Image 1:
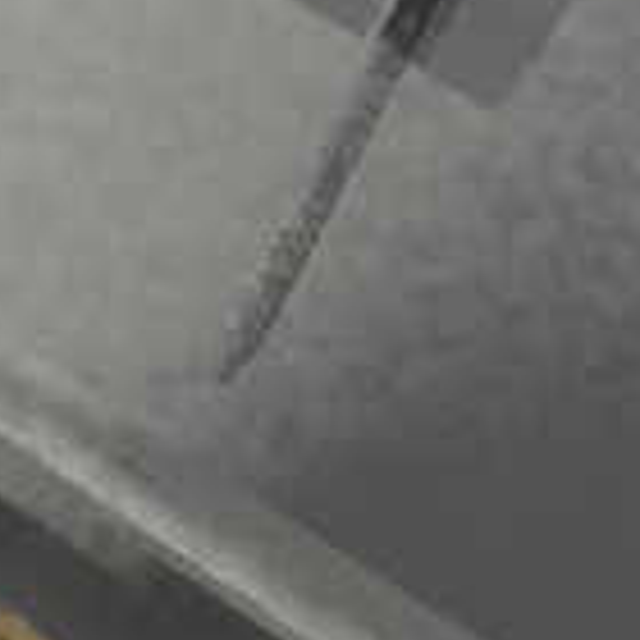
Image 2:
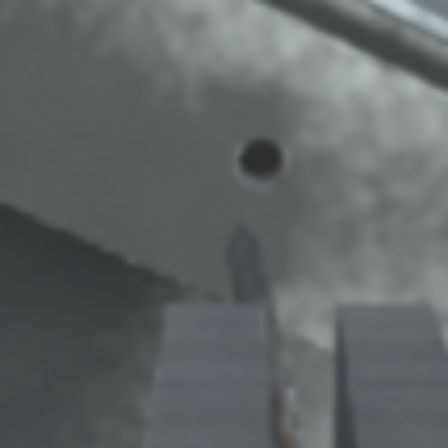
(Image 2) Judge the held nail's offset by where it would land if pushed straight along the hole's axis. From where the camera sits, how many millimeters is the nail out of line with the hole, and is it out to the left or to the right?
2.5 mm, to the left
